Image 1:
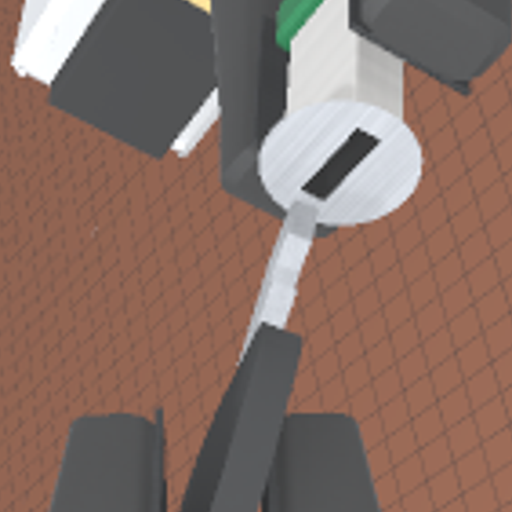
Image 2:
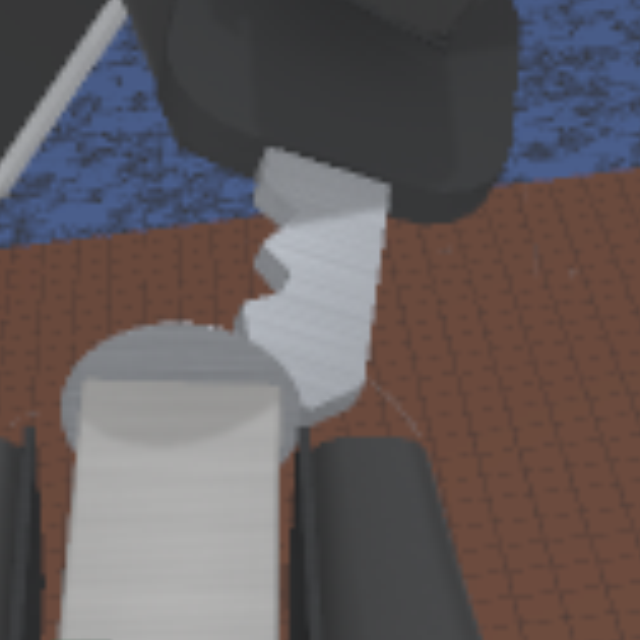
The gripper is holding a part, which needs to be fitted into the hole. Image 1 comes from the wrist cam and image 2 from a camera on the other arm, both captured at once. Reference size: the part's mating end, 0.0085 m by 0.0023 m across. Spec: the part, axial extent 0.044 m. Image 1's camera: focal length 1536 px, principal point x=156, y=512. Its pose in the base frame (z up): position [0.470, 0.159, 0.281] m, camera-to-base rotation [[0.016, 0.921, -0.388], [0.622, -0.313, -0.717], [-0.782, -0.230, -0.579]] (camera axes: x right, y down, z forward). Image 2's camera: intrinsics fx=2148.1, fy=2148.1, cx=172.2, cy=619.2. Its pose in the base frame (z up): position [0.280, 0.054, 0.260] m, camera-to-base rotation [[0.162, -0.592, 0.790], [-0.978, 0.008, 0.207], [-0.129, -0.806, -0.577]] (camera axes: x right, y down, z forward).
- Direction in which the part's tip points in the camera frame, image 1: [0.26, -0.81, 0.52]
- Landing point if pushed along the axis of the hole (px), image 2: x=285, y=420
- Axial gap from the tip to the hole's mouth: 1 mm
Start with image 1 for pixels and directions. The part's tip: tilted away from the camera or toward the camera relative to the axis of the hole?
Toward
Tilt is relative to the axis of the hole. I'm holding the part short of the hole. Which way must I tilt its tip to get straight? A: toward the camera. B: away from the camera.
B
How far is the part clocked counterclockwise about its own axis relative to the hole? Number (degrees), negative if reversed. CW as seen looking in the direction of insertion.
16
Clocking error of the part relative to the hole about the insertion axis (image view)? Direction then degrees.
CCW 16 deg
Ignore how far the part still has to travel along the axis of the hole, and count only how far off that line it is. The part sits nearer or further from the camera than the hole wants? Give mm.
Further, 5 mm.
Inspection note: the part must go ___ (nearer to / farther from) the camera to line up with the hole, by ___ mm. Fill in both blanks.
Nearer to, 5 mm
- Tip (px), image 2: x=285, y=414
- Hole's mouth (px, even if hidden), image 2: x=181, y=416
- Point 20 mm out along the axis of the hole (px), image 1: x=332, y=334
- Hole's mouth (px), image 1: x=340, y=165
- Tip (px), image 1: x=301, y=212
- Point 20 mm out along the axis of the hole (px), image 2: x=192, y=206
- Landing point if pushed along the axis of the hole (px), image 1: x=301, y=208
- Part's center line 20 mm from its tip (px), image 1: x=252, y=380
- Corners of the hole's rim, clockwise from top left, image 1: x=357, y=127, x=381, y=140, x=323, y=201, x=300, y=189
